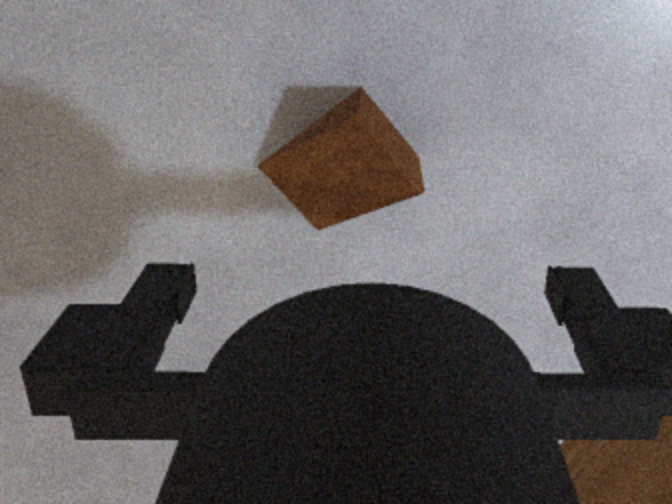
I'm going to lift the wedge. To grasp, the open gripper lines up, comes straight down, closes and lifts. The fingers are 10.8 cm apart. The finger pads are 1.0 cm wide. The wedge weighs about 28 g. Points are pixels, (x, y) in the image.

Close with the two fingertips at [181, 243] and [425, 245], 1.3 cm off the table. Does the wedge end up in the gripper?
No.
